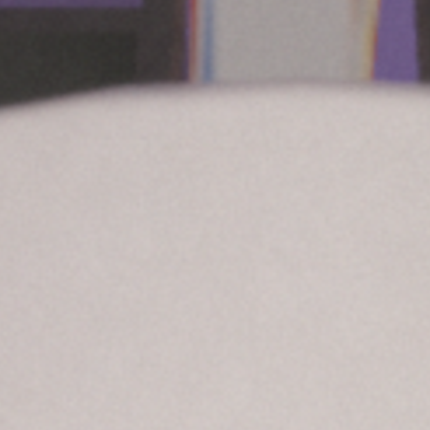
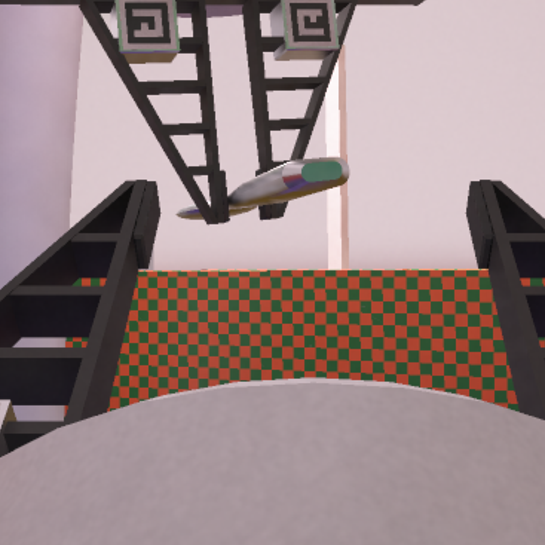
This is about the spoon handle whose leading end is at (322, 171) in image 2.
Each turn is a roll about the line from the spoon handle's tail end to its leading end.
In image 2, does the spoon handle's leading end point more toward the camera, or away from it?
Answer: Toward
